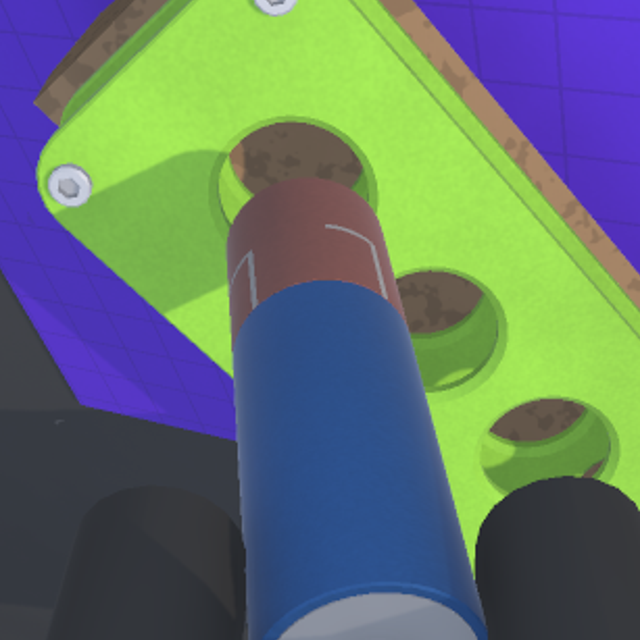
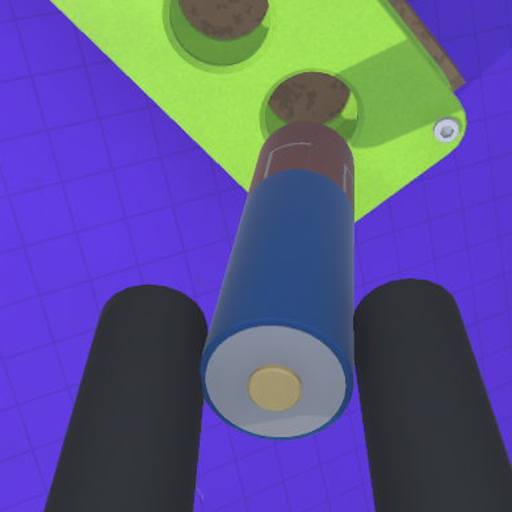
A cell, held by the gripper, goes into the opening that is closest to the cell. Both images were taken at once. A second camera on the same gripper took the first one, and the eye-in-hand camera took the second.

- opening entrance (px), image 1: (293, 198)
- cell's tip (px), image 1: (305, 248)
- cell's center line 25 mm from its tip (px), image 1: (325, 370)
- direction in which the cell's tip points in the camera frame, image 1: [-0.12, -0.63, 0.77]
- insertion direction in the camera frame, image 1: [-0.02, -0.58, 0.81]
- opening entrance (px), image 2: (312, 119)
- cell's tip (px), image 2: (305, 166)
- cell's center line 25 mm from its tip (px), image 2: (297, 227)
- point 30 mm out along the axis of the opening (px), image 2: (320, 187)
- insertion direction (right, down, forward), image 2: [-0.02, -0.57, 0.82]
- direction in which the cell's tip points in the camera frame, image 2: [0.07, -0.51, 0.86]
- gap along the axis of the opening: 18 mm
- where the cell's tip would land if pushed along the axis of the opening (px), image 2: (302, 127)
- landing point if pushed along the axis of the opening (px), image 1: (308, 186)
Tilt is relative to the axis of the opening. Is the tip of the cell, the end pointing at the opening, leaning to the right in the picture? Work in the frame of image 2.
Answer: Yes
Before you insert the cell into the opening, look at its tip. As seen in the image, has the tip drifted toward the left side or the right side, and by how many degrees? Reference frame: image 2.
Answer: The right side, 5 degrees
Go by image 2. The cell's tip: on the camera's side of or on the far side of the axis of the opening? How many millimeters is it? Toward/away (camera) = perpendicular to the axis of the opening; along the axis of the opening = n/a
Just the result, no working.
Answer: 1 mm to the far side
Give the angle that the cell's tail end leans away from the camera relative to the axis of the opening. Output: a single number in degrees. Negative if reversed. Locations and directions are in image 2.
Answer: -4
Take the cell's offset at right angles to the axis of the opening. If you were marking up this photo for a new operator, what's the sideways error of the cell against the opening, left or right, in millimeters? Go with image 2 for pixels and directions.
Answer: Left, 2 mm
